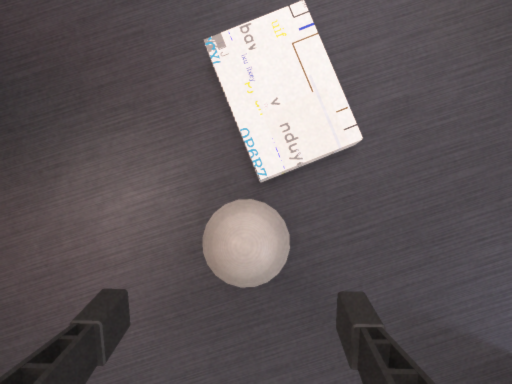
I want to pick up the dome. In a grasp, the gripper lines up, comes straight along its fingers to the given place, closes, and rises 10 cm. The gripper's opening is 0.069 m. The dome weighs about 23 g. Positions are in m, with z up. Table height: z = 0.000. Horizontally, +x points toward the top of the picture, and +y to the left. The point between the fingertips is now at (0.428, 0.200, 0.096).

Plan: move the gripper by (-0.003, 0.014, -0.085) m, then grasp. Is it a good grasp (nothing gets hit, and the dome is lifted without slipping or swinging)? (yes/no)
no

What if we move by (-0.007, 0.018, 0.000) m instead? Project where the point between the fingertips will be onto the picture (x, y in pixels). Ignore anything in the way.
(178, 331)
